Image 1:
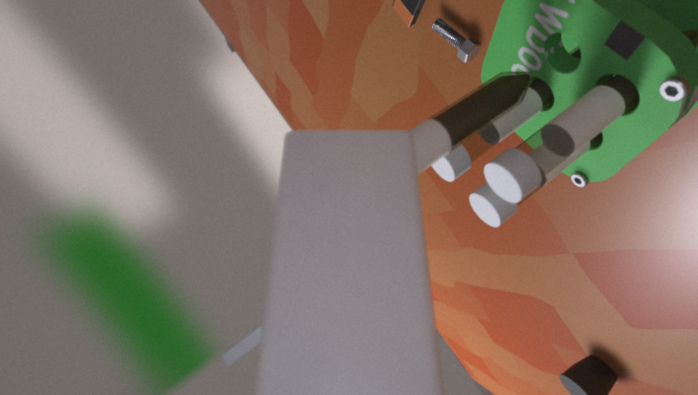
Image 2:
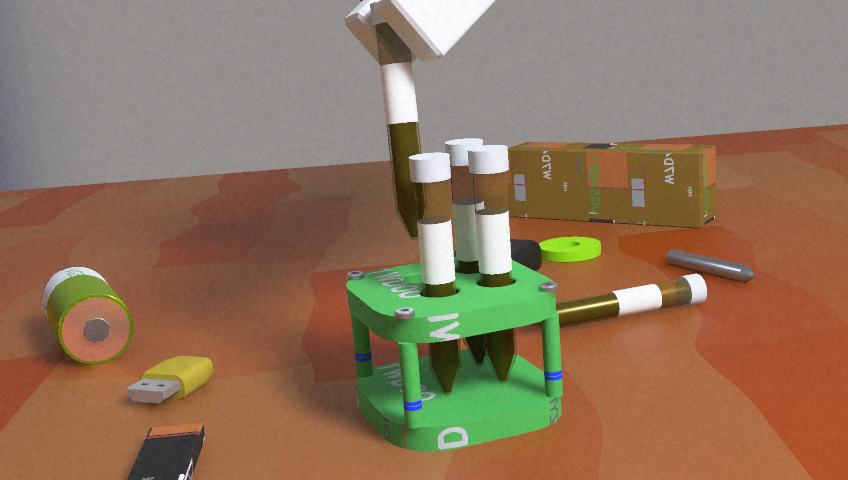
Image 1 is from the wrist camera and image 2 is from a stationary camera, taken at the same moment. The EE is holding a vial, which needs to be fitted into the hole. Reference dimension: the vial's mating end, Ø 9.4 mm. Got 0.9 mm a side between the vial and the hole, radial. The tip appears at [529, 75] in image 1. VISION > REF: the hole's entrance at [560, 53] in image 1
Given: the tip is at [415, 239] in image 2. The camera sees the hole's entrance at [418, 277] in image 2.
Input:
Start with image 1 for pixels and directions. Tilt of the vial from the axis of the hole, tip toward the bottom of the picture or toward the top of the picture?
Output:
Down
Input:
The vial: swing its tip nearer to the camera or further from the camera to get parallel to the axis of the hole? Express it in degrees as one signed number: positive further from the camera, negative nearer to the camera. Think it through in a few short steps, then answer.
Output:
Tip at [529, 75]
30 mm back along its center line: [449, 128]
If it were straight, that would be at [441, 138]
The difference has a component of 10.0 px nearer to the camera
At about 1.91 px/mm, that's 10.0 / 1.91 = 5.2 mm
Its rear end leans asin(5.2 / 30) = 10° that way, so its tip points further from the camera
Answer: -10
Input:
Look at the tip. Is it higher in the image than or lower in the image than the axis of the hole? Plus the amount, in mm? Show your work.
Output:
Tip at [529, 75], hole at [560, 53]
Gap along the axis ≈ 11.8 mm
Pushed straight in, it lands at [560, 52]
Its miss has a component of 0.3 px toward the top of the picture
Scale that way ≈ 3.76 px/mm
Offset = 0.3 / 3.76 = 0.1 mm
Answer: 0.1 mm higher
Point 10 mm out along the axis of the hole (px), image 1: [533, 72]
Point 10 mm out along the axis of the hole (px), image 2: [415, 245]
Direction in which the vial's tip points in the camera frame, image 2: [0.11, 0.99, 0.05]
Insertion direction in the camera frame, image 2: [0.08, 0.97, 0.23]
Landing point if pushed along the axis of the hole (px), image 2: [418, 277]
